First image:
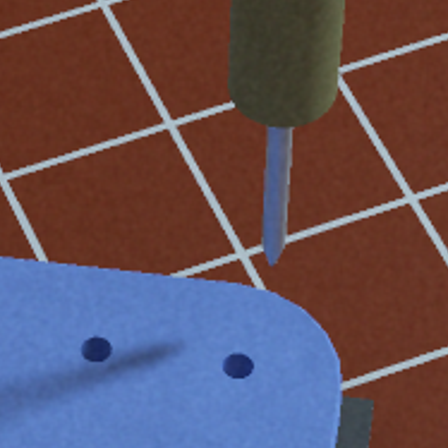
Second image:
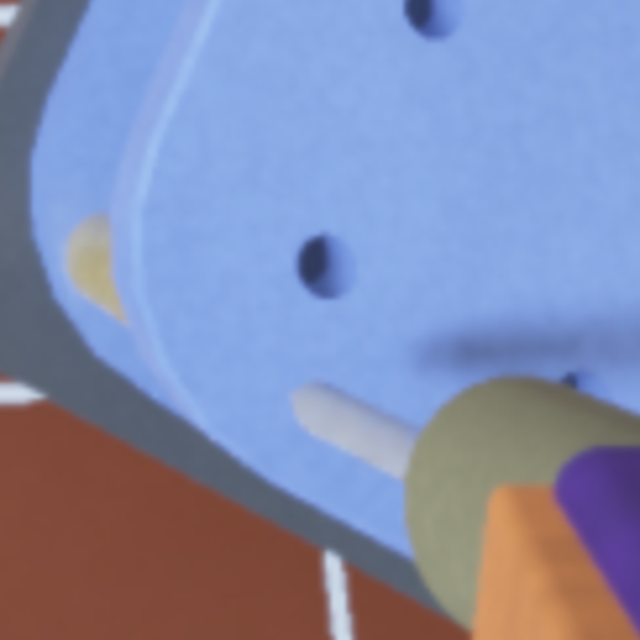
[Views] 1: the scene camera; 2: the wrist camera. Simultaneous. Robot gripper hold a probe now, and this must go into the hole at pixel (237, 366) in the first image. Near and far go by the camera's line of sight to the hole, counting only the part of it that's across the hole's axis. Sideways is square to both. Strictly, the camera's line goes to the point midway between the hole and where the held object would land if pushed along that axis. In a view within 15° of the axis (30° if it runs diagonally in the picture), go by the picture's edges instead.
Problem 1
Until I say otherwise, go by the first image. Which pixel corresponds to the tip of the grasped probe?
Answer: [272, 265]
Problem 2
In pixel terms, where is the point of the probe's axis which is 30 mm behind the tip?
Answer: [284, 58]
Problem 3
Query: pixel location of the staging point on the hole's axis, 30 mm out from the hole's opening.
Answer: [245, 163]
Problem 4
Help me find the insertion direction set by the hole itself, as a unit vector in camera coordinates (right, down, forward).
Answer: [0.03, 0.58, 0.81]
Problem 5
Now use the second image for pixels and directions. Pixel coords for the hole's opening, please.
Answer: [326, 266]
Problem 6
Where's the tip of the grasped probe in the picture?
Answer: [293, 395]
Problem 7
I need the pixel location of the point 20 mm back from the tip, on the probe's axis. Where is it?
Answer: [462, 479]
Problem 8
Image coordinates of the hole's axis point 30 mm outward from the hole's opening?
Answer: [586, 386]
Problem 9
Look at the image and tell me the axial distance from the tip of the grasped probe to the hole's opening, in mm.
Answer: 8.5 mm
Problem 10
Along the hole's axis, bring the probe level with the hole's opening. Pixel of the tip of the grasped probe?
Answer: [236, 360]
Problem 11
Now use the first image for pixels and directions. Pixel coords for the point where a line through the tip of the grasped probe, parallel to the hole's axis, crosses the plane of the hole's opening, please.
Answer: [269, 319]
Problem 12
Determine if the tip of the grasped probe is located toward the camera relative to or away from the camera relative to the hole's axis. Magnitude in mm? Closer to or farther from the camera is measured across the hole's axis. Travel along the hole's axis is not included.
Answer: away, 5.8 mm
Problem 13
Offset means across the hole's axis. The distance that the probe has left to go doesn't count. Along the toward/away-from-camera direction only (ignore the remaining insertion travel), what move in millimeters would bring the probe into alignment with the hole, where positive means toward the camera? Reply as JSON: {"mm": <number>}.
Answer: {"mm": 5.8}
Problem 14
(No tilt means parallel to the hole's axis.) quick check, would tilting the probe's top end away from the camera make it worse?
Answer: no
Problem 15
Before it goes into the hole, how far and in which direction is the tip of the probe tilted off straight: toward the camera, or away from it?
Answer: 1.9° away from the camera
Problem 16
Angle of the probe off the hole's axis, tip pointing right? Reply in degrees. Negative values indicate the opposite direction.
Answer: -0.3
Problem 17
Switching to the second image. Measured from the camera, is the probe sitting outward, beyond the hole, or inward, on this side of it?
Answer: Inward
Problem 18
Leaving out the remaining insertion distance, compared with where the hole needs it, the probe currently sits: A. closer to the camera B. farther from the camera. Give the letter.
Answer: A
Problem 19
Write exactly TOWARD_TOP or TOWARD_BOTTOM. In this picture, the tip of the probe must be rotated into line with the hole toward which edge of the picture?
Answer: TOWARD_TOP
